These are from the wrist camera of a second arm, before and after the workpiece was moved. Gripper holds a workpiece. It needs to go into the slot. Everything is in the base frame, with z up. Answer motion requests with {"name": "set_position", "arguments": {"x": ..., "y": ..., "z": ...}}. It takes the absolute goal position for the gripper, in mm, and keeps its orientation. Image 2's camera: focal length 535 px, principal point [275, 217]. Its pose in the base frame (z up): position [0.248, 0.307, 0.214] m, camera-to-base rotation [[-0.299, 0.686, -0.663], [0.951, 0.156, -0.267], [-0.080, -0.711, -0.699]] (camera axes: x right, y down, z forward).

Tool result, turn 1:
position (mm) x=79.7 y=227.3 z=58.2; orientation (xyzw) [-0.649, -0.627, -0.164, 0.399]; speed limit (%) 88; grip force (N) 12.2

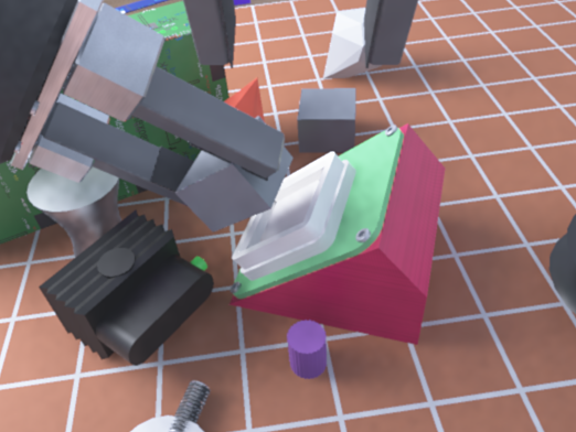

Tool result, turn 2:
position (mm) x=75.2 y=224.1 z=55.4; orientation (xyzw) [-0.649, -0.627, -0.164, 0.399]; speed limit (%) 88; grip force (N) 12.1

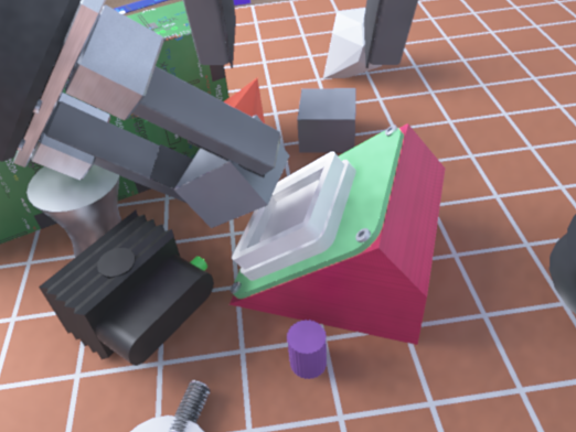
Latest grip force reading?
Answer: 12.1 N

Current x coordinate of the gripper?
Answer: 75.2
